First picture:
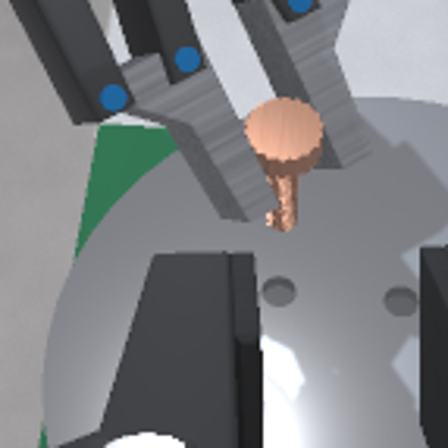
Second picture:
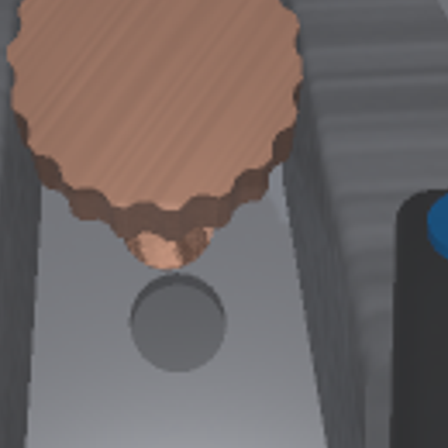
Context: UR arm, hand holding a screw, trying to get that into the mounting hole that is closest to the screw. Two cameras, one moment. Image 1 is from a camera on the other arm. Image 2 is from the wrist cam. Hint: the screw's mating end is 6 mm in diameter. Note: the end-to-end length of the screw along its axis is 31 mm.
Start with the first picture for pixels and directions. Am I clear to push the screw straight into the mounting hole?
Yes. It's lined up and straight, so slide it straight in.
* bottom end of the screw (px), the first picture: (282, 219)
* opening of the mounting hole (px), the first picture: (279, 291)
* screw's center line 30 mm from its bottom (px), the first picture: (284, 130)
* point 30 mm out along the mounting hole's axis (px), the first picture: (279, 216)
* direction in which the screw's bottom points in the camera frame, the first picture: [0.05, 0.59, 0.81]
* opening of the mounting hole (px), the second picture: (177, 322)
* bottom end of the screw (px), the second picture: (166, 224)
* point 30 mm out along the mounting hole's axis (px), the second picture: (174, 219)
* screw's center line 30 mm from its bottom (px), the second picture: (155, 65)
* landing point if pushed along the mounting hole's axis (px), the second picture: (171, 321)
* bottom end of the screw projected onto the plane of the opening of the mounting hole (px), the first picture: (281, 290)
